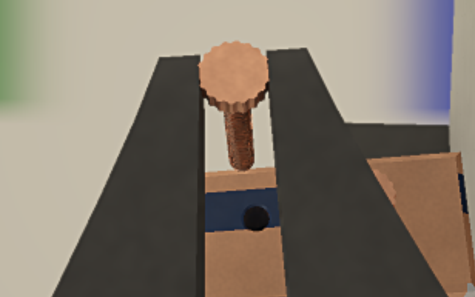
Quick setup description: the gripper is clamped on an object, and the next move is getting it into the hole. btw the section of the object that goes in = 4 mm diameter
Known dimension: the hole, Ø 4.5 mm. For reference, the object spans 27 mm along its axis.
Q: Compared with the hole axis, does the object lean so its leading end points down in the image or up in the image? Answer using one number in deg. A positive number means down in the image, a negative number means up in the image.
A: 10
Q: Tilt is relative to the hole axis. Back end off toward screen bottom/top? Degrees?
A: Toward screen top, 10°
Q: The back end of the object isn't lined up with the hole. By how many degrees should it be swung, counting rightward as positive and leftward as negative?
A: -3°
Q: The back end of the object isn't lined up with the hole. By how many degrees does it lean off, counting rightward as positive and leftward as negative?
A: +3°
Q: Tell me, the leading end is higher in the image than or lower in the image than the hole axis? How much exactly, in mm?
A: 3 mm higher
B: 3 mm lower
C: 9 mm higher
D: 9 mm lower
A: A
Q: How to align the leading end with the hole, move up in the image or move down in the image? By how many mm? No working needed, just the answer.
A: Down, 3 mm
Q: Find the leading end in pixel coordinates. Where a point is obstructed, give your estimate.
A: (241,160)
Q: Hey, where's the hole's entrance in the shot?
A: (256,218)
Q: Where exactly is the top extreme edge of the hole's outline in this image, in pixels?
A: (256,205)
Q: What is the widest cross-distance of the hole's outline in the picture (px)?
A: 26 px
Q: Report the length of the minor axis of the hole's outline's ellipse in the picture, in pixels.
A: 25 px
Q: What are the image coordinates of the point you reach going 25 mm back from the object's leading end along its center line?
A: (234,79)
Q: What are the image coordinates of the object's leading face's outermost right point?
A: (254,160)
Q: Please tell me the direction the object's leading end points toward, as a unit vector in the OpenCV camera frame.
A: [0.03, 0.47, 0.88]
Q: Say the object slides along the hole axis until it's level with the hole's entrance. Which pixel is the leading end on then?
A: (254,198)
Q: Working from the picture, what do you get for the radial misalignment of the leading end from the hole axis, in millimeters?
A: 3 mm
